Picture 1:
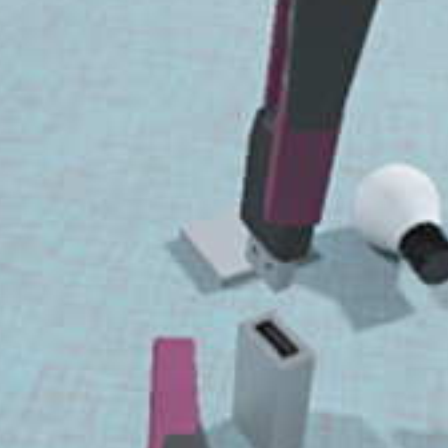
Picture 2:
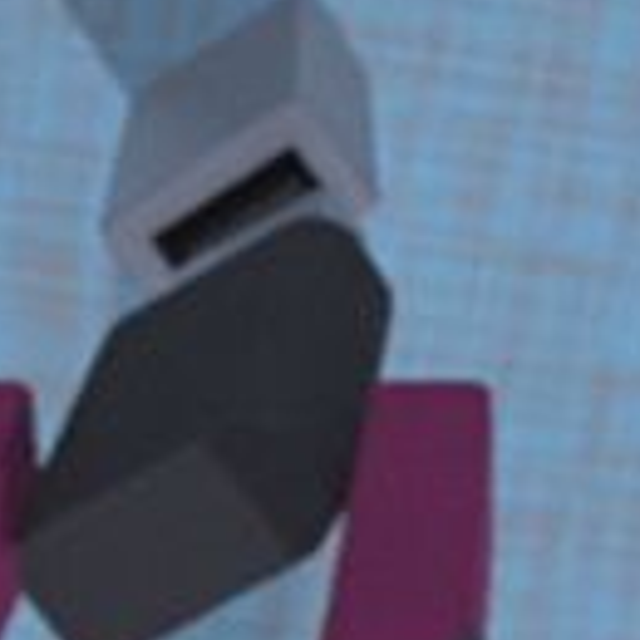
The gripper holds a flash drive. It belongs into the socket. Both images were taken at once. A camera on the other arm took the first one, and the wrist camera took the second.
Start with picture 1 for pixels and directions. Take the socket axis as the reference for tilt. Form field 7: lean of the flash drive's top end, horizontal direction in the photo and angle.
Right, 3°
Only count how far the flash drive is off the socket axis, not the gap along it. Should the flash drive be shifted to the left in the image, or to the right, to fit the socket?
It should be shifted to the right.
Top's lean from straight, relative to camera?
6° toward the camera.
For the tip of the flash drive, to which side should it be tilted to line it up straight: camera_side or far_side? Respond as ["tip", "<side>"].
["tip", "camera_side"]
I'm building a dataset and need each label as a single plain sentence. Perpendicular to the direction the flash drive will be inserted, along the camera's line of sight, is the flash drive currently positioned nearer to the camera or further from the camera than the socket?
It is positioned further from the camera.
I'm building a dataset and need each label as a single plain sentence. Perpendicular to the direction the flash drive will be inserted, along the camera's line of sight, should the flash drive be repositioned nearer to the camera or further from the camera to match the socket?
It should be repositioned nearer to the camera.
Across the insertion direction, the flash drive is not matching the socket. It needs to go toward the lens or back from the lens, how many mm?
Toward the lens, 2.2 mm.
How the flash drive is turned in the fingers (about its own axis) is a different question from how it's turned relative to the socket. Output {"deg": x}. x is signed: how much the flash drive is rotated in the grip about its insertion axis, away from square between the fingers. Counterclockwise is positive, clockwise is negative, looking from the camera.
{"deg": 31}
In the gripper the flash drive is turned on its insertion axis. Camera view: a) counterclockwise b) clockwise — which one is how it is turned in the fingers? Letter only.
a
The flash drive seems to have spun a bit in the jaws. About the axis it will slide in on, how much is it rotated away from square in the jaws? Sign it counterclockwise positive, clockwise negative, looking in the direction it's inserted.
31°
